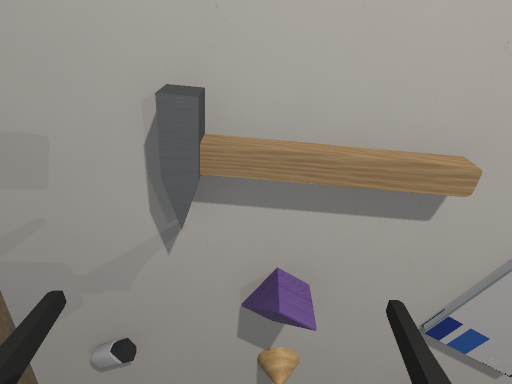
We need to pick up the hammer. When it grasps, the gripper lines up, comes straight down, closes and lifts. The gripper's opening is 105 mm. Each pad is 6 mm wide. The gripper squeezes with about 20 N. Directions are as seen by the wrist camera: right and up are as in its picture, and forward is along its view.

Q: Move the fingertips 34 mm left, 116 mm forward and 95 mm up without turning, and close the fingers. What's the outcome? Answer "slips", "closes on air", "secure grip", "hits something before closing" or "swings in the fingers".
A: secure grip
